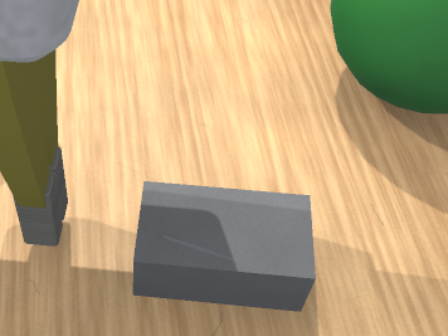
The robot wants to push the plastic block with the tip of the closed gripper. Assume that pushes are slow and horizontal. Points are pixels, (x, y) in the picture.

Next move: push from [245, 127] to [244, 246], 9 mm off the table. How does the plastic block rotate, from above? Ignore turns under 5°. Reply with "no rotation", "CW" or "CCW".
CW

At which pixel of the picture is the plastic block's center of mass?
[221, 245]

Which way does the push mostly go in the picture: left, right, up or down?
down
